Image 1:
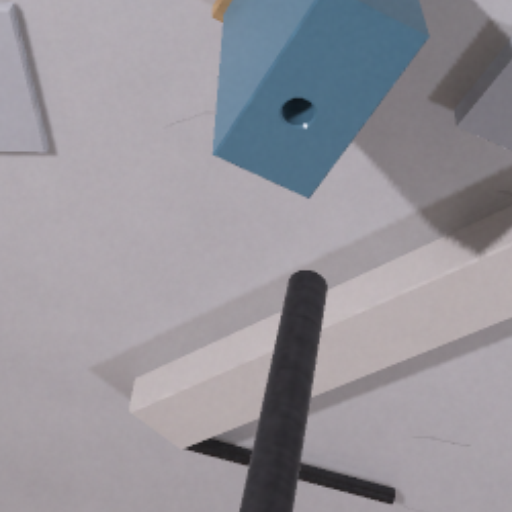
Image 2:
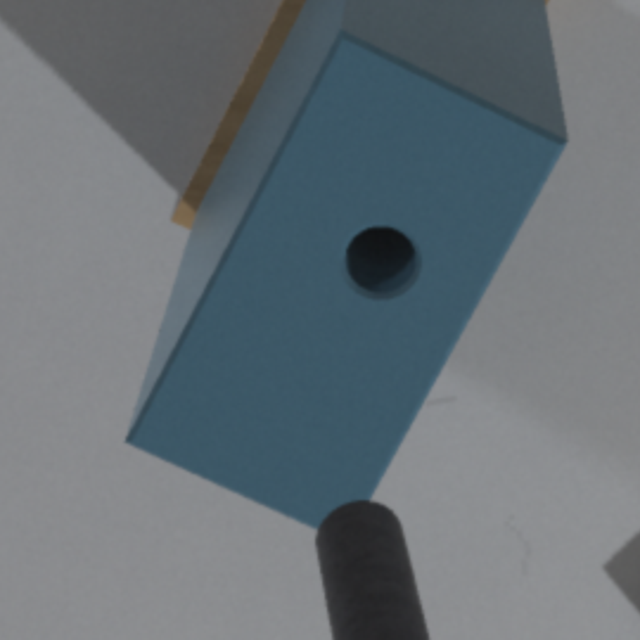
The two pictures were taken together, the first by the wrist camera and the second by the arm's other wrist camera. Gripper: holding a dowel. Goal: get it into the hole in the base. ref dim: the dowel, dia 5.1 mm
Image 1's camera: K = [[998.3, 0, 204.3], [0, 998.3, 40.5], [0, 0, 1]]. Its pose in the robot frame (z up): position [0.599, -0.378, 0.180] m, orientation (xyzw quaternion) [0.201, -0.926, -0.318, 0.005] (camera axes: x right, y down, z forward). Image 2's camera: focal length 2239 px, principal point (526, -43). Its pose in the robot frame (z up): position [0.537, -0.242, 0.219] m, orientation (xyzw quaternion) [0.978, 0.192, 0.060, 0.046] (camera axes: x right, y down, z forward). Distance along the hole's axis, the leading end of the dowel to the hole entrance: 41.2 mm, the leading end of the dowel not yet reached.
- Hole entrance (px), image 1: (298, 113)
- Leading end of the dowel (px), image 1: (307, 286)
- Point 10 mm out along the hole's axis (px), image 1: (300, 148)
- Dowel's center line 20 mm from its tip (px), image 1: (286, 400)
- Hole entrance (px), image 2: (380, 261)
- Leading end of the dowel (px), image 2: (359, 538)
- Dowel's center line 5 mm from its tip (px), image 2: (370, 588)
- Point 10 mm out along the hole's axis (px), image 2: (376, 313)
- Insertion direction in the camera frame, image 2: [-0.03, -0.24, 0.97]
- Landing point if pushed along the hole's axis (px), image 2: (380, 272)
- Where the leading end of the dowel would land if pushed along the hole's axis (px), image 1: (298, 108)

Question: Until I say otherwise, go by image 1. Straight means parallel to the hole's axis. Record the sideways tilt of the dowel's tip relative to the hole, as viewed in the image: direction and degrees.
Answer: Right, 8.4°

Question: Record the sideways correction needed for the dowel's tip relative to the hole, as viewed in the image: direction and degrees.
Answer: Left, 8.4°

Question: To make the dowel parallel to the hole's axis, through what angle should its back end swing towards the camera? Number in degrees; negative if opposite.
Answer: -5.6

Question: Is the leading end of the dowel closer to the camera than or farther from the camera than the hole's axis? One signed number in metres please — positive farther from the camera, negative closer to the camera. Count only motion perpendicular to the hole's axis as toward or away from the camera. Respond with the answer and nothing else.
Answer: -0.0009

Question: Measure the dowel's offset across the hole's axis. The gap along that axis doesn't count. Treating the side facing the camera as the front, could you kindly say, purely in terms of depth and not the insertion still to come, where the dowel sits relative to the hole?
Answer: In front of it

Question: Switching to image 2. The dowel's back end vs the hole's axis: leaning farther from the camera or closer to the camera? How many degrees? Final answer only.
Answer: 4.0° farther

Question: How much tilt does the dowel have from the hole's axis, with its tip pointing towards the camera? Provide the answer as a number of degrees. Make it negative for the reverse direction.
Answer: 4.0
